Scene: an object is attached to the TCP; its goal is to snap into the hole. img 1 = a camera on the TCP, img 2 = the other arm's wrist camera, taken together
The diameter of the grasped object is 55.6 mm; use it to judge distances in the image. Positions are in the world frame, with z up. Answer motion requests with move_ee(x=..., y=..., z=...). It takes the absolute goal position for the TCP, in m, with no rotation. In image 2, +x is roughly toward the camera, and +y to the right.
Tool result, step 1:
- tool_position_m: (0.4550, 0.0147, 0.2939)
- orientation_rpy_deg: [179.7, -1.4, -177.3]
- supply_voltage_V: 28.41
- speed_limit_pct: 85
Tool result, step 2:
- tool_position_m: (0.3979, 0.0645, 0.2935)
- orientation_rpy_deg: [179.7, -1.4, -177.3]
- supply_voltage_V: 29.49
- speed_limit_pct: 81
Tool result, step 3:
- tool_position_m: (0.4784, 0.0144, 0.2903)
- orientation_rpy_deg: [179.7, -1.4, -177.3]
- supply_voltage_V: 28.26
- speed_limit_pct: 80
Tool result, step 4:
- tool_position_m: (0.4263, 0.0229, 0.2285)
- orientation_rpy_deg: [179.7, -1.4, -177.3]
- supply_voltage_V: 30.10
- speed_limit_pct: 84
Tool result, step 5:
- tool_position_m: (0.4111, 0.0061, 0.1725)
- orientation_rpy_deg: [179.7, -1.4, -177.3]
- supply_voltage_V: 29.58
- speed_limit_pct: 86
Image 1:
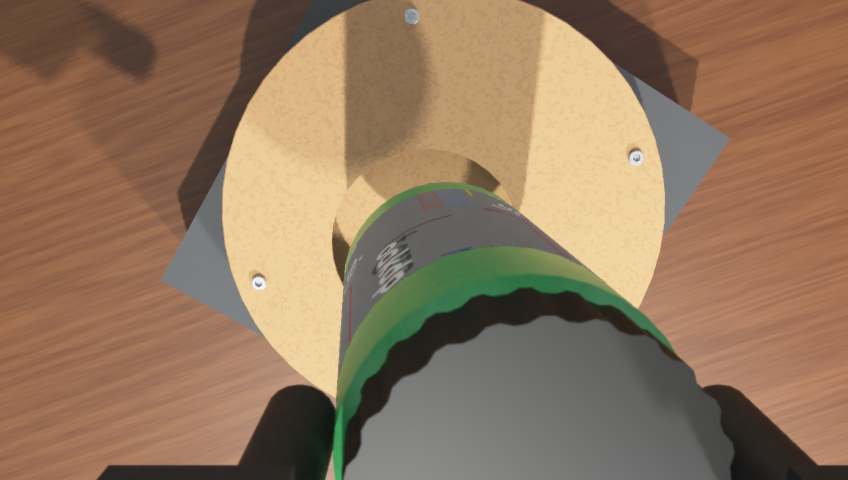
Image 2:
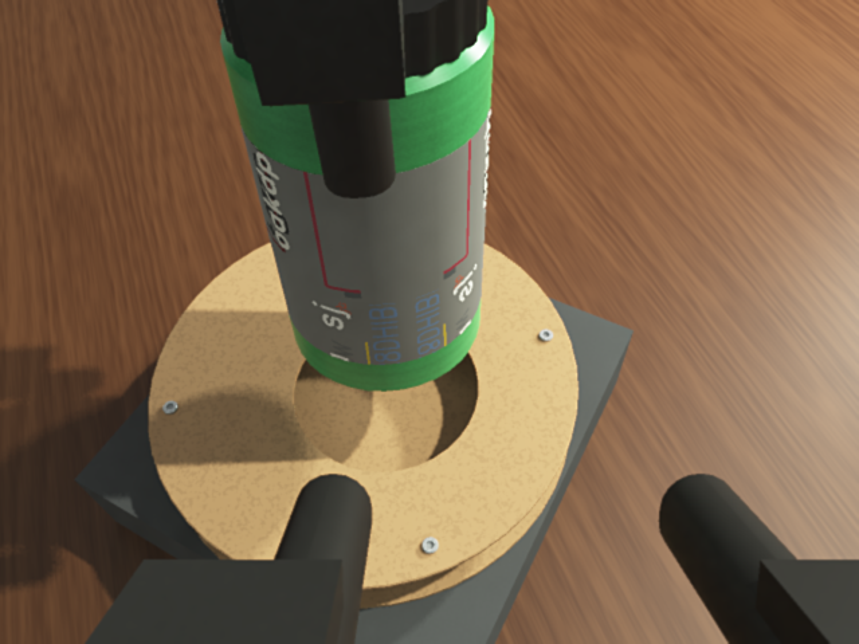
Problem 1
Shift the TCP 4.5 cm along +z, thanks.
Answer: move_ee(x=0.4111, y=0.0061, z=0.2175)

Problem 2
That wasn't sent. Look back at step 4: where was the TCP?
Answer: (0.4263, 0.0229, 0.2285)
